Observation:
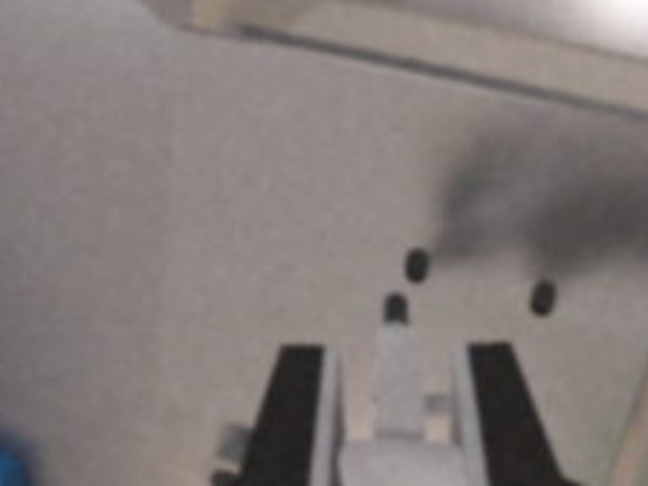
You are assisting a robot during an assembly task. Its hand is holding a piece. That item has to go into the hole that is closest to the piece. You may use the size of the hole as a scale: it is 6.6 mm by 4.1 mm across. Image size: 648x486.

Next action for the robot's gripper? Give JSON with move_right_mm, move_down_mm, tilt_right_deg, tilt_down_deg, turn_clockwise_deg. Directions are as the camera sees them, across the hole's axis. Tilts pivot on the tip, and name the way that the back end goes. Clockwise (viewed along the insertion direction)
{"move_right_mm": -0.1, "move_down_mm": -2.4, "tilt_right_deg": -18, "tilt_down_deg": -7, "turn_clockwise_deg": 3}
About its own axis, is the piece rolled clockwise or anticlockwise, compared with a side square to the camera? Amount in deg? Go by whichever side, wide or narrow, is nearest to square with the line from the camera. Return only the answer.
5° clockwise
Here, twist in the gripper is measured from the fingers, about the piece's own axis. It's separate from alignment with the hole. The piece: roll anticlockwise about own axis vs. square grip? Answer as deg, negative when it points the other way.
-5
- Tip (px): (395, 308)
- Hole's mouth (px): (417, 266)
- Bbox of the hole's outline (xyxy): [404, 247, 429, 283]
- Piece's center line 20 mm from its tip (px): (396, 386)
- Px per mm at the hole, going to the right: 5.8
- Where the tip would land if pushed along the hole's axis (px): (417, 279)
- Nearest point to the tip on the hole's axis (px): (394, 294)
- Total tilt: 19°
